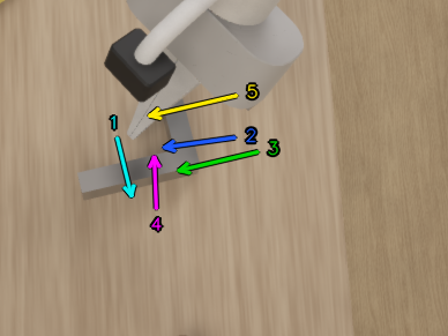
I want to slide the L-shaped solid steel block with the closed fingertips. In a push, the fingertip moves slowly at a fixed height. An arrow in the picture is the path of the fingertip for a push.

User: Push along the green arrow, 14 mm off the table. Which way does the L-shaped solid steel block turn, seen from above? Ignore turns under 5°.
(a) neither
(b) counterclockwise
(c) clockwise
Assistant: c
